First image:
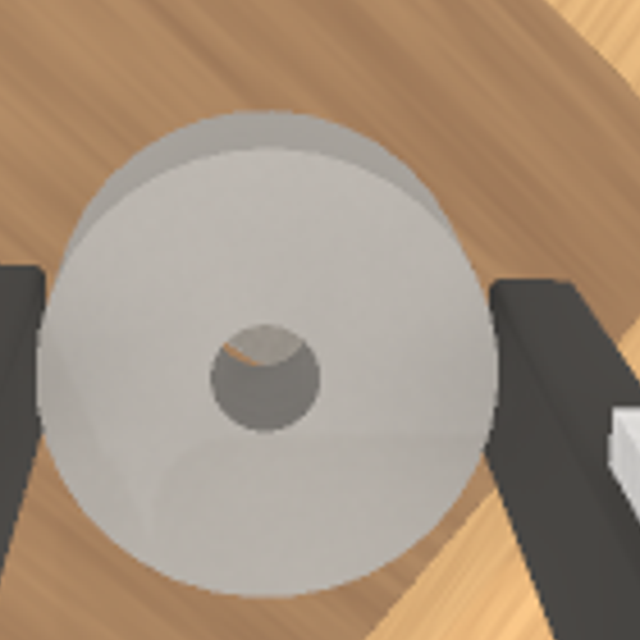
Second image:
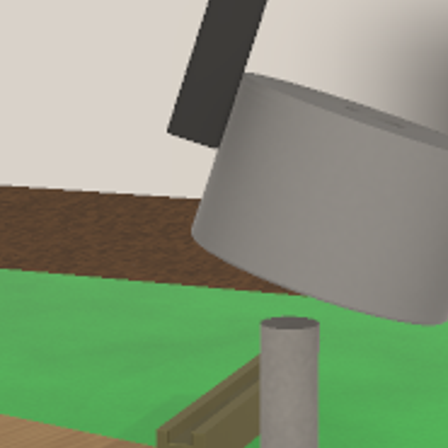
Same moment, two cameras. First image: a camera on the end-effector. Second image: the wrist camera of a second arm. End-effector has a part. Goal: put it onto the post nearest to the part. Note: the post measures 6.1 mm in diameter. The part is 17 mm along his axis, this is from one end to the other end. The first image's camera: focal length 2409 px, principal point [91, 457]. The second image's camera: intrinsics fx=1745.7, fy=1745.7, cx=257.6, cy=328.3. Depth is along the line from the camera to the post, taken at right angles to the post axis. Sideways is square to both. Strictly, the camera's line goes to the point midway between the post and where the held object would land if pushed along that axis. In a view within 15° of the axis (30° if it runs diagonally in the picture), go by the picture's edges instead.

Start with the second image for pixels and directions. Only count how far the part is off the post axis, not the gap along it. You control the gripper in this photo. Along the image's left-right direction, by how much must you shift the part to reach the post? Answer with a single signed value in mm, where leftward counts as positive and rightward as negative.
+3.0 mm

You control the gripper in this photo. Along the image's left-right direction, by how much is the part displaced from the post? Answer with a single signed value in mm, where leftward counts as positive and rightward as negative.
-3.0 mm

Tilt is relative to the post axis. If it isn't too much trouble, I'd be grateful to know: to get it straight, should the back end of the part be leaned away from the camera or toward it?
Toward

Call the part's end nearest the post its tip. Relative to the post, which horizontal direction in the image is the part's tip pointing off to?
Left

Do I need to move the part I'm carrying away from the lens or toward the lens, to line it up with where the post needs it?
I need to move it away from the lens.
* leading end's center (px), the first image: [261, 317]
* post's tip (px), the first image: [276, 323]
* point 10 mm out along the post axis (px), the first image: [327, 353]
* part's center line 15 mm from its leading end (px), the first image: [265, 370]
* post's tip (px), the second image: [289, 322]
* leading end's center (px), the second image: [319, 276]
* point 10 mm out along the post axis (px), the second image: [290, 227]
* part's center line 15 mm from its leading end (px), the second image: [367, 136]
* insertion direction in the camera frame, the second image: [0.00, 0.97, 0.23]
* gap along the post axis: 5.2 mm
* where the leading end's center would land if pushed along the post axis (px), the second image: [318, 326]
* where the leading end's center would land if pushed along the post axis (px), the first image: [236, 302]
